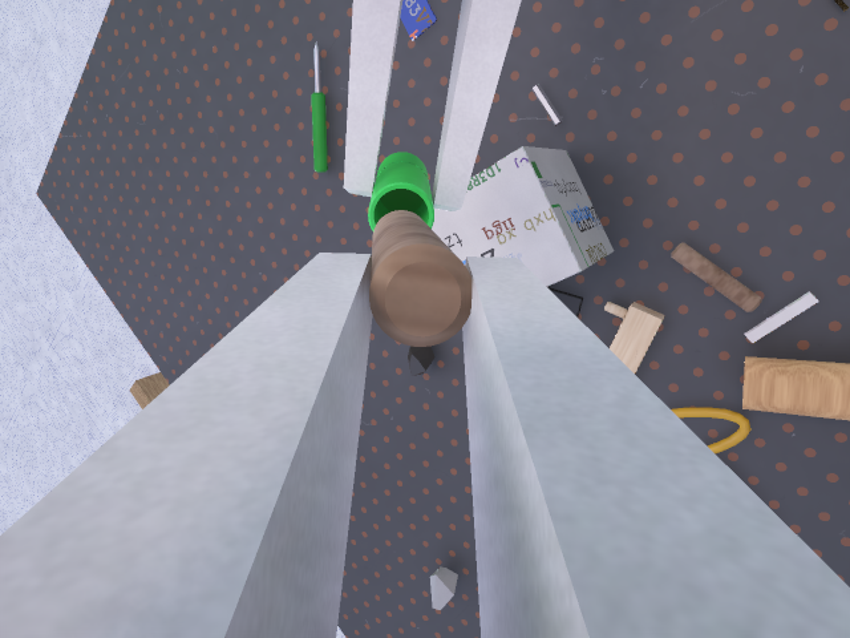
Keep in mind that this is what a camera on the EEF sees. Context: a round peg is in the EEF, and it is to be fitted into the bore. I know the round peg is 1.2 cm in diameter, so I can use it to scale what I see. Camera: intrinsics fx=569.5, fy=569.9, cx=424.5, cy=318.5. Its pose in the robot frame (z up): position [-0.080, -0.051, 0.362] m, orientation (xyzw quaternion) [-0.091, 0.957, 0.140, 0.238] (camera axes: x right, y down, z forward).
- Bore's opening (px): (401, 216)
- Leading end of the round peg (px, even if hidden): (400, 238)
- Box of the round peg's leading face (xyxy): [381, 218, 420, 258]
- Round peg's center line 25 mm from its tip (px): (407, 254)
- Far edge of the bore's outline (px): (400, 242)
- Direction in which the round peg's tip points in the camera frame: [-0.08, -0.25, 0.96]
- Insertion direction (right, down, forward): [-0.03, -0.42, 0.91]
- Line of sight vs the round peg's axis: 7 degrees

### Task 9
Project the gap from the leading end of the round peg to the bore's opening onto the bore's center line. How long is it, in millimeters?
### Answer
Hard to tell when looking along the axis: roughly 1 to 14 mm. A look from the side would help.
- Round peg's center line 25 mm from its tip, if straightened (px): (399, 280)

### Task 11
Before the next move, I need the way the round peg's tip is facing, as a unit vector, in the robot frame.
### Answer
[0.55, 0.07, -0.83]

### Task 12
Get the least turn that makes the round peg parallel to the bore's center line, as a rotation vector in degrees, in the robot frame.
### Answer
[-9, 2, -6]

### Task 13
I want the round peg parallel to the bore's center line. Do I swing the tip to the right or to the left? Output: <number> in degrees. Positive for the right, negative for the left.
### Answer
3

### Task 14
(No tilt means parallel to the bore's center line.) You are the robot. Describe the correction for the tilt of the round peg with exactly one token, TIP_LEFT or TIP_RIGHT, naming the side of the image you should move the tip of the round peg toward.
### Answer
TIP_RIGHT

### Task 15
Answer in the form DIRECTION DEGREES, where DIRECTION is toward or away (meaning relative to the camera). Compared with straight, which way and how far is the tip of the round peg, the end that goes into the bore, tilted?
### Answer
away 10

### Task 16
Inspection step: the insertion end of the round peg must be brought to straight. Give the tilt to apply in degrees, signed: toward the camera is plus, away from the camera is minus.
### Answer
10°

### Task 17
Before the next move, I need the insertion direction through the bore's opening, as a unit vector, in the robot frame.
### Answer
[0.52, -0.11, -0.85]

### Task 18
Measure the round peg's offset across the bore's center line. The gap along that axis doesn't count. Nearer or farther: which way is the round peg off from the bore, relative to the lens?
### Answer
Farther
